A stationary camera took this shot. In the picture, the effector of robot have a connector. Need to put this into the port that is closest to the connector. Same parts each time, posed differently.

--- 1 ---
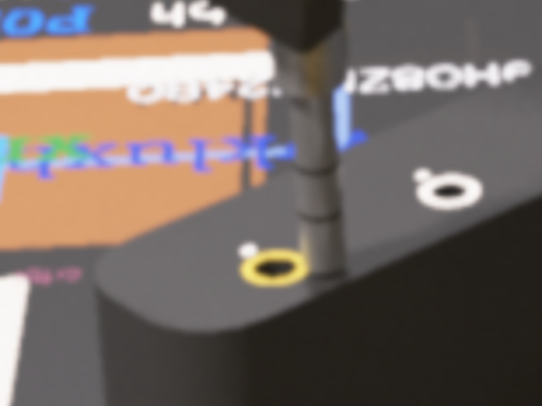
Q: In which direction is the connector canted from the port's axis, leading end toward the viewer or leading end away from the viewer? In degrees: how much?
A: 1° away

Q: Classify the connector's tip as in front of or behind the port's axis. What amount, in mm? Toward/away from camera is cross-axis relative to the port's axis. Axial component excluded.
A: 2 mm in front

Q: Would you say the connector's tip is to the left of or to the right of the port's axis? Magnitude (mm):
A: 7 mm right

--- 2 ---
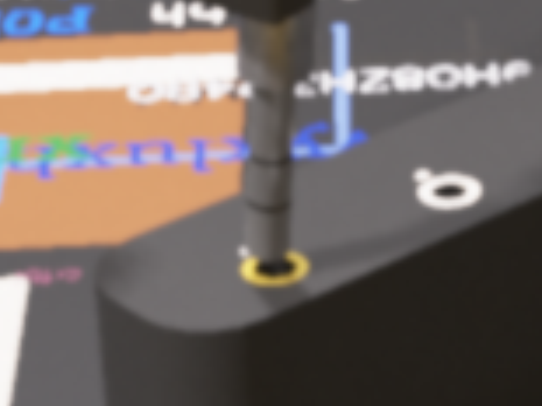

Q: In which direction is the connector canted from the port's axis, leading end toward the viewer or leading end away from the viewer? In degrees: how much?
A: 4° away

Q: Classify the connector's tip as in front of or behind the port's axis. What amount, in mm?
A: 1 mm in front

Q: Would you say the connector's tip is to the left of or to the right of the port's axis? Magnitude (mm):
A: 1 mm left

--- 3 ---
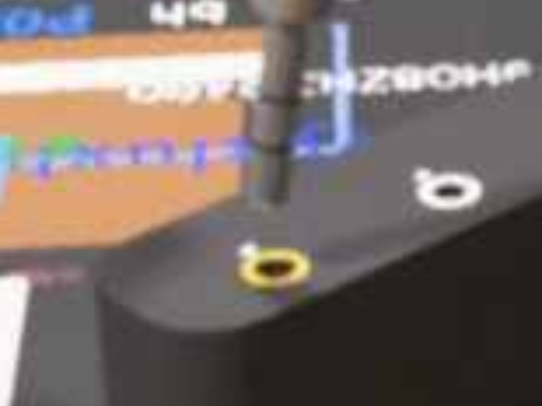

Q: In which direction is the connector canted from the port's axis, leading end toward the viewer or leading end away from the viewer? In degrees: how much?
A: 1° toward

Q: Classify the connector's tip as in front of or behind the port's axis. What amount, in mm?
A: 1 mm in front

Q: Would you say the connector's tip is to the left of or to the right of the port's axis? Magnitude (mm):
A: 1 mm left

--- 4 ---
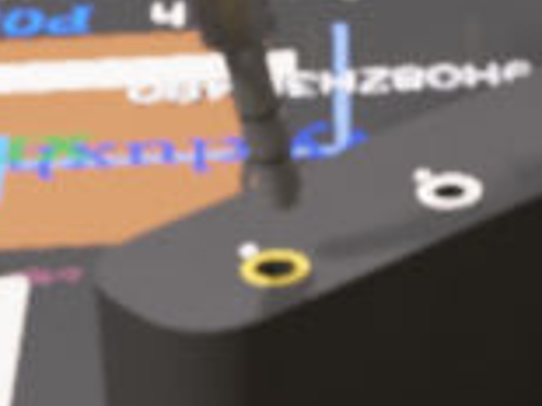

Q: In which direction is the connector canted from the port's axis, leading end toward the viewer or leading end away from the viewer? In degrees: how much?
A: 9° away

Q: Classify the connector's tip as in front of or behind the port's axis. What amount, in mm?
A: 1 mm behind

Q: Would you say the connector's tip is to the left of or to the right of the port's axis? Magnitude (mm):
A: 2 mm right

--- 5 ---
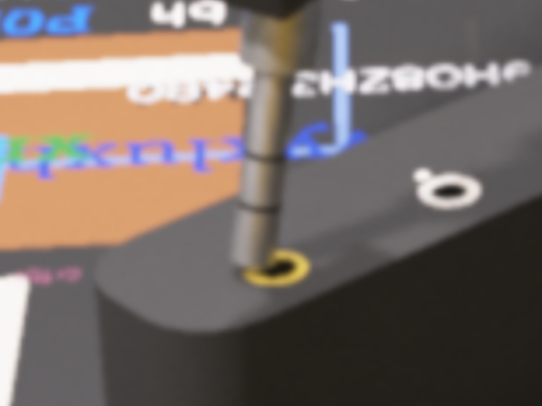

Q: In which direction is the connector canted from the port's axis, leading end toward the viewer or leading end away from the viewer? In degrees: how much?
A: 10° toward

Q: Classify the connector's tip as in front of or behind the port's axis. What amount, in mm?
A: 0 mm

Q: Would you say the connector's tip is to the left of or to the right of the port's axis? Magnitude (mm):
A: 3 mm left

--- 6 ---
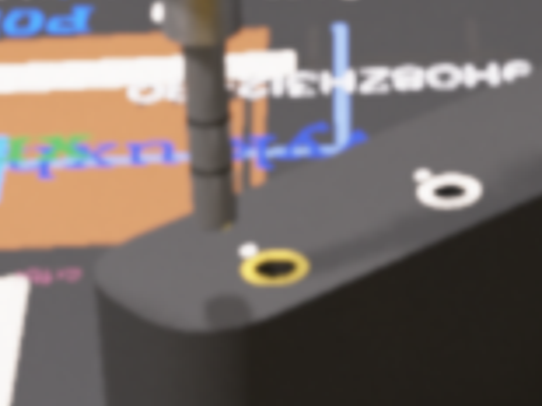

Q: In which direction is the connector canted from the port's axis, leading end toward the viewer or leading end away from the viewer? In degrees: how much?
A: 0°

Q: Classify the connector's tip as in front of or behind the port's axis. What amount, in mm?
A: 5 mm in front

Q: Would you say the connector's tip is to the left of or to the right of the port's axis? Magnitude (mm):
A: 8 mm left

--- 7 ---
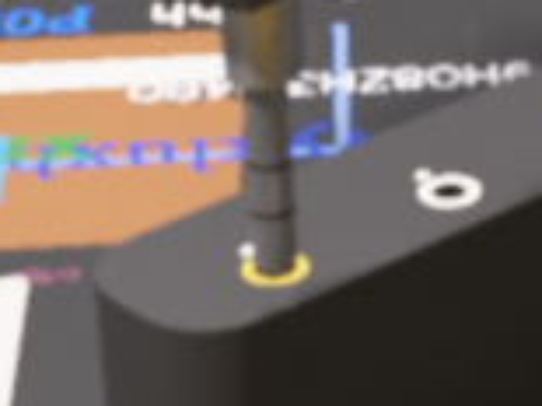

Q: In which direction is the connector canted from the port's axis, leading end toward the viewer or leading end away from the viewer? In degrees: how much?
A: 0°

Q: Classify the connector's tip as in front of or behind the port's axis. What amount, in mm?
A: 11 mm in front

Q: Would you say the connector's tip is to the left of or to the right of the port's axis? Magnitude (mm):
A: 0 mm

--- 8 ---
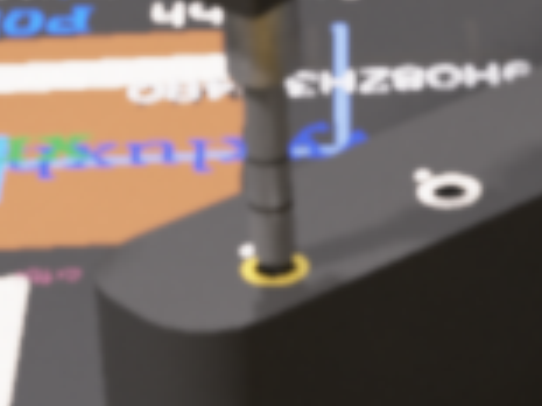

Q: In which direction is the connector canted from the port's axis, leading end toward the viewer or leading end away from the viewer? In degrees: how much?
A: 0°

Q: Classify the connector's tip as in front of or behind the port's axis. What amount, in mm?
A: 0 mm

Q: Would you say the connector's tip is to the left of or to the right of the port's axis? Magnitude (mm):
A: 0 mm
